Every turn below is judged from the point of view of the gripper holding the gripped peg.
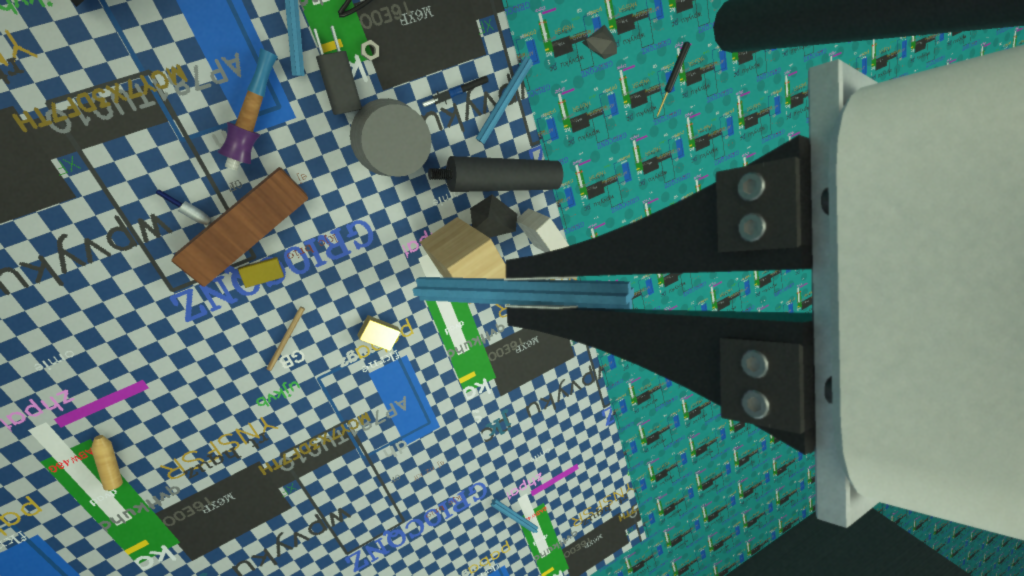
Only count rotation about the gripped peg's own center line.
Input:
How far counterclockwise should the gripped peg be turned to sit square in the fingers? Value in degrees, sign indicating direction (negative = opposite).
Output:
-17.5
